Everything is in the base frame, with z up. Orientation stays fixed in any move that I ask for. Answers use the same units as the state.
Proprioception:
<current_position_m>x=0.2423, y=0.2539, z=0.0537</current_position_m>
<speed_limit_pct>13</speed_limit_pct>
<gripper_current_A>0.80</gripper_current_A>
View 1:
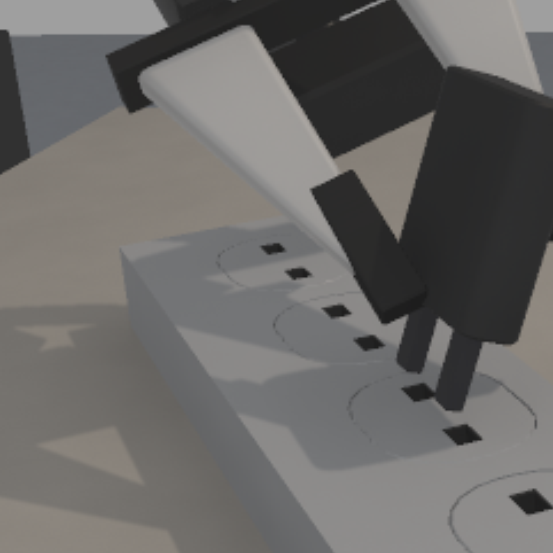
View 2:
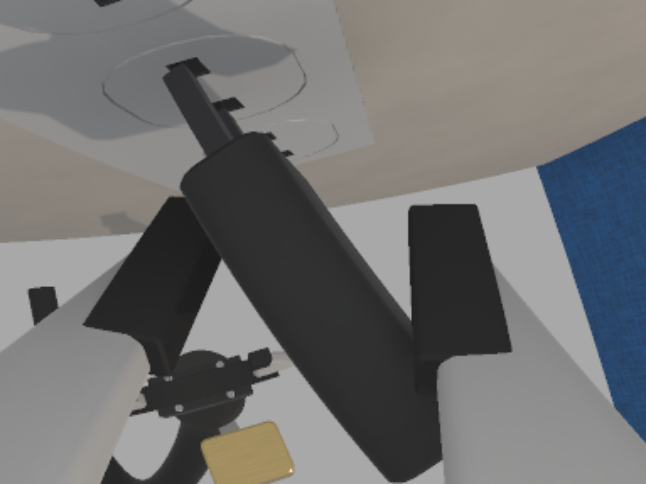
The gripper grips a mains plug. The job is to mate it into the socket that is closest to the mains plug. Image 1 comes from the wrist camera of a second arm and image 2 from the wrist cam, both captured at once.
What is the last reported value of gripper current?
0.80 A

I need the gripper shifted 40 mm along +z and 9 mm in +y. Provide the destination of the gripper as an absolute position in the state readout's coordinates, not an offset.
x=0.2423, y=0.2629, z=0.0937
